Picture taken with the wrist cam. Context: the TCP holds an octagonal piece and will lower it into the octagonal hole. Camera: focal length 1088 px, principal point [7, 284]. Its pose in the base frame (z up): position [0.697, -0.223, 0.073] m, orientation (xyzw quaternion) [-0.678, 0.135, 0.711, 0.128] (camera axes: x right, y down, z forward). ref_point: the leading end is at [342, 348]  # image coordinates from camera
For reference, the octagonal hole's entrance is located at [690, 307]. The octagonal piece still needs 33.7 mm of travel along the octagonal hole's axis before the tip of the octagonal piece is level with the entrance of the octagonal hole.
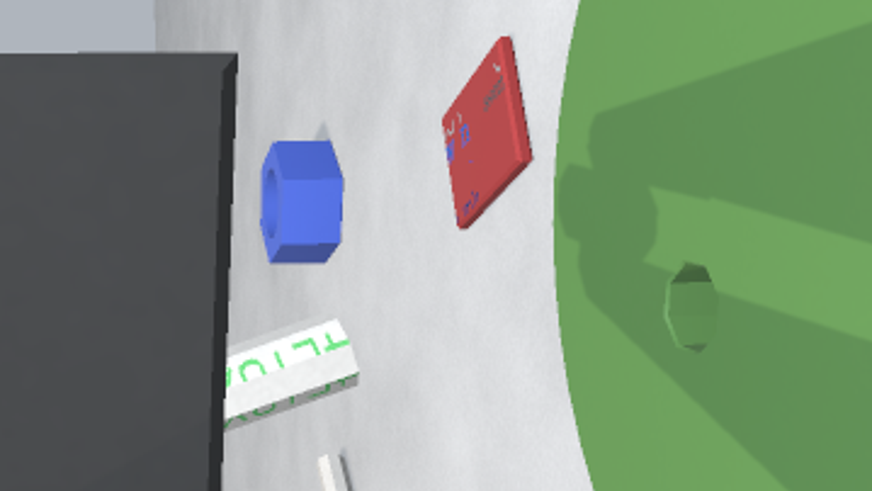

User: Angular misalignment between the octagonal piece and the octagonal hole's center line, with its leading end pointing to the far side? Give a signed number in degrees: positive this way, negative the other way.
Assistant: -1.4
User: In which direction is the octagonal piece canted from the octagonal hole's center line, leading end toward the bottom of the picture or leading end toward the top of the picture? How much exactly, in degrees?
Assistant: Up, 18.8°
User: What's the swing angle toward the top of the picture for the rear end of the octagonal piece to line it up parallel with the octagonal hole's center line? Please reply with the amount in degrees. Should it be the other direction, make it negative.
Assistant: 18.8
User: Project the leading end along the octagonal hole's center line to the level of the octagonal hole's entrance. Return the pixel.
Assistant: [676, 343]
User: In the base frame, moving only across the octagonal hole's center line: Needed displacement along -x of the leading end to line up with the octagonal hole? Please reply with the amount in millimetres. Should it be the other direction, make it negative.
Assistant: -3.7
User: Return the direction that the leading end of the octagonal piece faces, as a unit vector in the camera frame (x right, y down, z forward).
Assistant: [0.94, -0.34, -0.05]
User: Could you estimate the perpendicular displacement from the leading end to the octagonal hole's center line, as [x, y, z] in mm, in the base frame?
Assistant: [3.7, 2.5, 0.0]
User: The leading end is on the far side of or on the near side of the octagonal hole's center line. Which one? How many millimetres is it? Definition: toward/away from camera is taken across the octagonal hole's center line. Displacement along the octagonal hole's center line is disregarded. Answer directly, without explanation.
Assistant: Far side, 2.7 mm
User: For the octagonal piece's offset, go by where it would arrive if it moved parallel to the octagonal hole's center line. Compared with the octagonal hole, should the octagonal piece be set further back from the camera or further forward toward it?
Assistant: Further forward
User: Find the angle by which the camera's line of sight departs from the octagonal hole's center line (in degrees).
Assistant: 60.5°
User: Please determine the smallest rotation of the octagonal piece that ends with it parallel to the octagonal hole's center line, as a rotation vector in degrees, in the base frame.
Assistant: [-17, 7, 0]
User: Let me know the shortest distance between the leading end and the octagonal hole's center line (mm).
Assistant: 4.5 mm
